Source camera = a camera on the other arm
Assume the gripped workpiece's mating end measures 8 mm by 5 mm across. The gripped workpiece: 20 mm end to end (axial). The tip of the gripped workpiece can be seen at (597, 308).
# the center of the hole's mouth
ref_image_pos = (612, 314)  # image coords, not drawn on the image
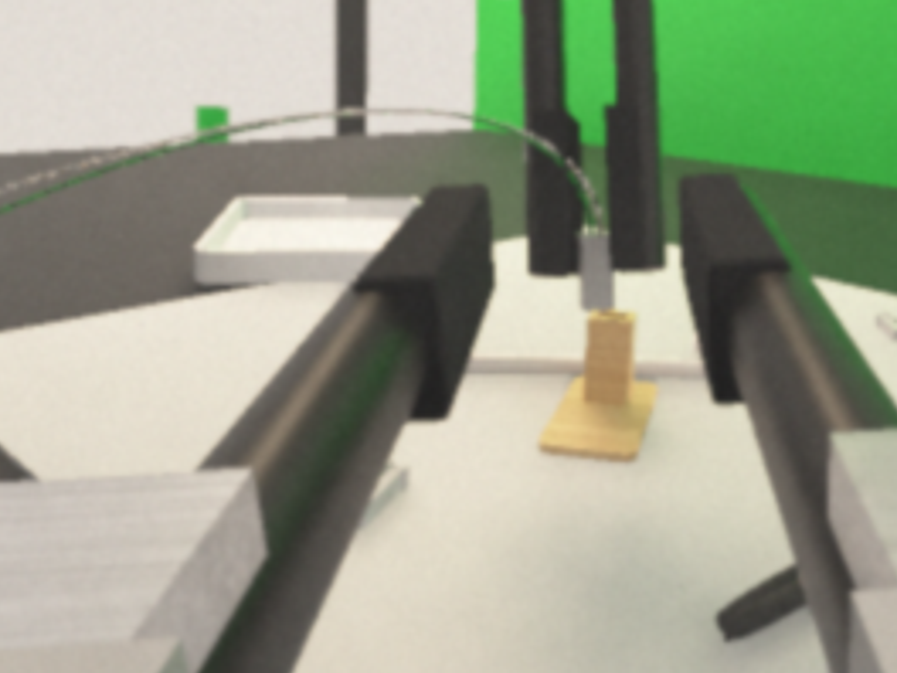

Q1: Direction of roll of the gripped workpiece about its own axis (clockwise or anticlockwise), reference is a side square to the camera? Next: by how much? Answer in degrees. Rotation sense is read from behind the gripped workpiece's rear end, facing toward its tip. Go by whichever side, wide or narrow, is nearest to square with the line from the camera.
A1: Can't tell exactly from this view: somewhere between 25° clockwise and 26° anticlockwise. A closer look or another angle would help.
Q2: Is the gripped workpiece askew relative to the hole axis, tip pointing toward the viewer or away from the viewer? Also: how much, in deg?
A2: Hard to tell from this view: somewhere between 23° toward and 7° away. A closer look or another angle would help.
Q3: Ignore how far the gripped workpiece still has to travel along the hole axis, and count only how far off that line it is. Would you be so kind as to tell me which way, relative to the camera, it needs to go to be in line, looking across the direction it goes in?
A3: Away from the camera
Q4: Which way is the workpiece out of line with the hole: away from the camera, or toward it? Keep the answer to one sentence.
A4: It is out of line toward the camera.
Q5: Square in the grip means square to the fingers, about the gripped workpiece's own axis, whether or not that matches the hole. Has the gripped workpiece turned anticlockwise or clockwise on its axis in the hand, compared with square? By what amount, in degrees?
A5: Hard to tell from this view: somewhere between 11° clockwise and 40° anticlockwise. I'd look again from closer, or from another side.
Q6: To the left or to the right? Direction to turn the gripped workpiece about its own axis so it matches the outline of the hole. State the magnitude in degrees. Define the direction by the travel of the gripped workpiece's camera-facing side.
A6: Hard to tell from this view: probably between 65° left and 14° left. I'd look again from closer, or from another side.
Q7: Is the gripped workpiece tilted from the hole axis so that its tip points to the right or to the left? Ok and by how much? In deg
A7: Right, 4°
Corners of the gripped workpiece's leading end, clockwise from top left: (579, 308), (608, 304), (615, 309), (585, 312)
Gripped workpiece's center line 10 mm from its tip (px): (596, 270)
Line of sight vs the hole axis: 73°
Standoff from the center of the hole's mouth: 10.1 mm
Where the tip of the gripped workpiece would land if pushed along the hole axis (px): (595, 346)
